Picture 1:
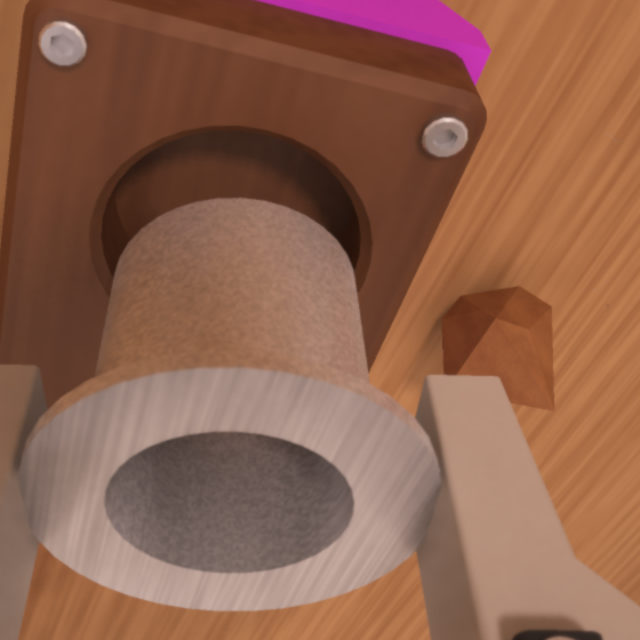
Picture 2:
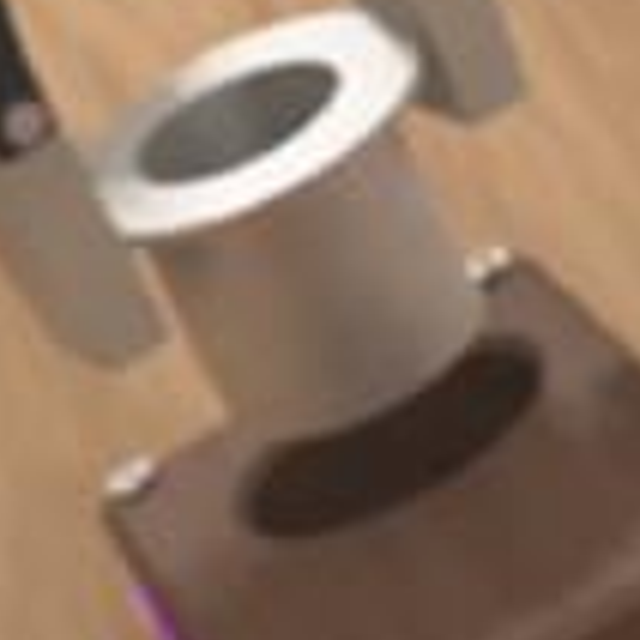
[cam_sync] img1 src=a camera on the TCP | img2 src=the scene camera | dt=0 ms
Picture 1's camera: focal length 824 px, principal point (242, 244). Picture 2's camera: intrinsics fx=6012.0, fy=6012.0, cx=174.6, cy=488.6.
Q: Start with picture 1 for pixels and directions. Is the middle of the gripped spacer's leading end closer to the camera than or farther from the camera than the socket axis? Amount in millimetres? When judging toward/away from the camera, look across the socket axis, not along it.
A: Closer, 0.4 mm
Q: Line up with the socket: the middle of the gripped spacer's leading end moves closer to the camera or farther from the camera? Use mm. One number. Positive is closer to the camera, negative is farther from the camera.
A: -0.4
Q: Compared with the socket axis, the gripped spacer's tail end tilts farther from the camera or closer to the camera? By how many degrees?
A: Farther, 4.1°
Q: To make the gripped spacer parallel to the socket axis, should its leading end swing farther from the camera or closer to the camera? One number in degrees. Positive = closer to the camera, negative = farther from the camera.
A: -4.1
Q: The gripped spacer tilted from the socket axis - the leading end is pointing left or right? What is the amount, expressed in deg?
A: Left, 1.3°
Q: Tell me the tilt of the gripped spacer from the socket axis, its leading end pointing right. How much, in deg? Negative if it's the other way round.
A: -1.3
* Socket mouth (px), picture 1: (230, 252)
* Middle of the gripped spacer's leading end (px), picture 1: (234, 294)
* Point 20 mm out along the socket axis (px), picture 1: (223, 349)
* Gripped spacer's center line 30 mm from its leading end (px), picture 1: (229, 496)
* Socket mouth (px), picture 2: (389, 433)
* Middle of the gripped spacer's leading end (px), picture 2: (354, 355)
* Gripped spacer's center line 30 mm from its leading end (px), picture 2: (243, 133)
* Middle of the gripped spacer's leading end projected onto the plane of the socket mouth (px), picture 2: (394, 428)
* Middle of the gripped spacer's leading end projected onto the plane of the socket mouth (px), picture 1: (237, 250)
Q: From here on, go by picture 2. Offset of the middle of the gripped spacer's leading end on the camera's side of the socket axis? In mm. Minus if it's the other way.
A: -0.7
